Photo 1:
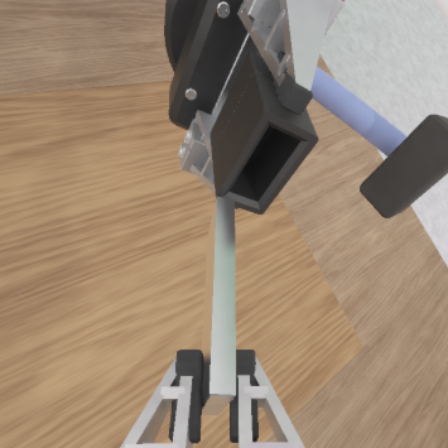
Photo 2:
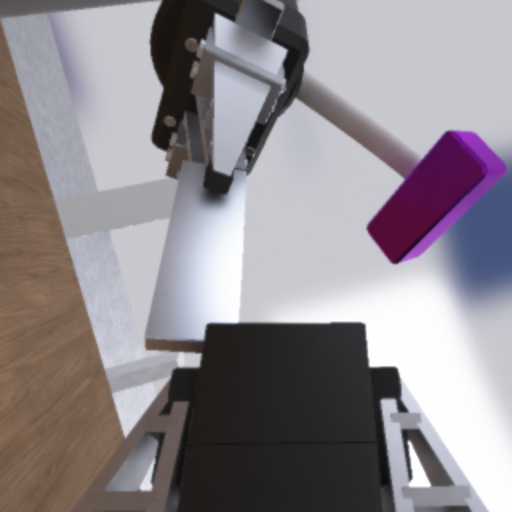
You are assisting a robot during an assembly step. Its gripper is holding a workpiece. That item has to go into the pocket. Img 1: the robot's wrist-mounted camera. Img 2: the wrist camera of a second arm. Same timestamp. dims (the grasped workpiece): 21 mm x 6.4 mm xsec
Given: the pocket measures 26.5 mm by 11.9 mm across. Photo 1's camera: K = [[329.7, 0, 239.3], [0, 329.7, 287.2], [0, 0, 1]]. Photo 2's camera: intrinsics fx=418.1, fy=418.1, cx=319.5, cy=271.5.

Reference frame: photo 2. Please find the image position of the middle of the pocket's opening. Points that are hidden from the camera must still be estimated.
(288, 342)

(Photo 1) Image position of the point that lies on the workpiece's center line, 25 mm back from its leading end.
(218, 273)

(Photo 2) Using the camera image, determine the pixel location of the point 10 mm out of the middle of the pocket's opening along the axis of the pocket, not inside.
(289, 305)

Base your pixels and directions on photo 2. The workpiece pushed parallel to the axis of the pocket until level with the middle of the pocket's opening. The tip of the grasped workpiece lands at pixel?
(190, 351)

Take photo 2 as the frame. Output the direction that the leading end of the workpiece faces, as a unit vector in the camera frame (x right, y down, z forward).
[0.07, 0.77, -0.63]

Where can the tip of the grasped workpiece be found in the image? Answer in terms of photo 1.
(220, 218)

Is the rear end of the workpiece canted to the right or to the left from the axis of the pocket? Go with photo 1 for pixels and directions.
left

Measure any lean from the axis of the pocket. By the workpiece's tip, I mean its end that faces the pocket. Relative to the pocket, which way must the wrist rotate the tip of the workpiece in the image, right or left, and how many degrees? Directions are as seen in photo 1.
Left, 5 degrees

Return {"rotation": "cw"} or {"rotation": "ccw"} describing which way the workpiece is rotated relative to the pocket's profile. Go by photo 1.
{"rotation": "ccw"}

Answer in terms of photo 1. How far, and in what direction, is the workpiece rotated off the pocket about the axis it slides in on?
15 degrees counterclockwise

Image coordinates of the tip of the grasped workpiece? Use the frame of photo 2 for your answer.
(191, 347)

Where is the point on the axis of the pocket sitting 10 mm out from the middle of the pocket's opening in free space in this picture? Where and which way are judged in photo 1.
(268, 191)

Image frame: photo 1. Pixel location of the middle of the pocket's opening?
(263, 171)

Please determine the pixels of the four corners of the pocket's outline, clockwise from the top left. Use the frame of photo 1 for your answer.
(269, 128), (302, 144), (258, 205), (229, 194)

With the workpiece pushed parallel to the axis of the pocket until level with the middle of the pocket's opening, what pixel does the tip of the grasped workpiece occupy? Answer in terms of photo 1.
(220, 216)

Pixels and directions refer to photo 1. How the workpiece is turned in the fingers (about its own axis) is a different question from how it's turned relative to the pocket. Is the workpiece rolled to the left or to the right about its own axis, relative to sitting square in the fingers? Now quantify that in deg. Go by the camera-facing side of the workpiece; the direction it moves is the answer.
12° right

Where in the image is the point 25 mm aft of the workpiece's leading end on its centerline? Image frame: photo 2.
(201, 267)

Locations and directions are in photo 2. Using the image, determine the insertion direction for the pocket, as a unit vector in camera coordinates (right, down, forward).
[0.02, 0.82, -0.57]

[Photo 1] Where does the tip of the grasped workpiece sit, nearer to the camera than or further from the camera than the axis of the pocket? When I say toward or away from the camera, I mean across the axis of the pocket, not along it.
further

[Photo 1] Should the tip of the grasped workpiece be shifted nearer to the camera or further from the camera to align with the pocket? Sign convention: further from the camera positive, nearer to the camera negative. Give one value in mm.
-17

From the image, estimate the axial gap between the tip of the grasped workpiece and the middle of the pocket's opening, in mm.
1

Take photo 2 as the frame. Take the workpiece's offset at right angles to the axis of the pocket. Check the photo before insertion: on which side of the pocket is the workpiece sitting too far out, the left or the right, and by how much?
The left, 22 mm

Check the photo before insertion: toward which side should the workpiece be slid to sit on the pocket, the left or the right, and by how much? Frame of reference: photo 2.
The right, 22 mm
